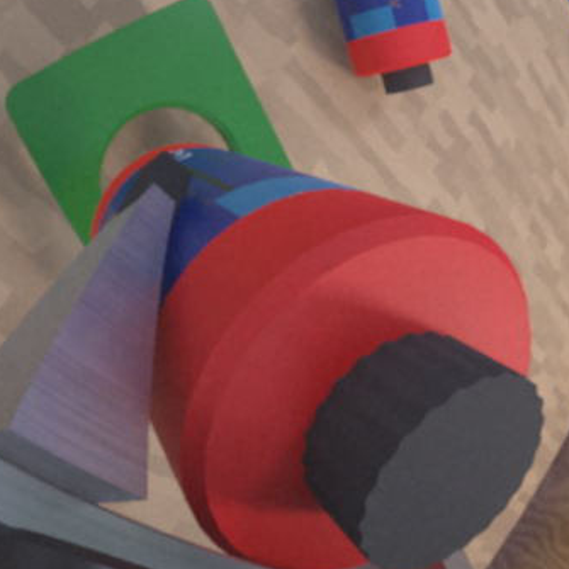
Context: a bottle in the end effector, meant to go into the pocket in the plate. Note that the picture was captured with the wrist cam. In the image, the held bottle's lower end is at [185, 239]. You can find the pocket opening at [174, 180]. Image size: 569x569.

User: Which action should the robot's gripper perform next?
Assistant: Tilt the bottle's rear end 7° up in the image, pivoting on its leading end. Shift the bottle 17.1 mm up in the image and 8.5 mm away from the camera. Then push it straight in.
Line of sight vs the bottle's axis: 21°
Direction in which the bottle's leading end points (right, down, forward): [-0.50, -0.19, 0.85]
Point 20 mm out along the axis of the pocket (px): [190, 181]
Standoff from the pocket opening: 52.6 mm
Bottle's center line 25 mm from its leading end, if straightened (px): [218, 252]
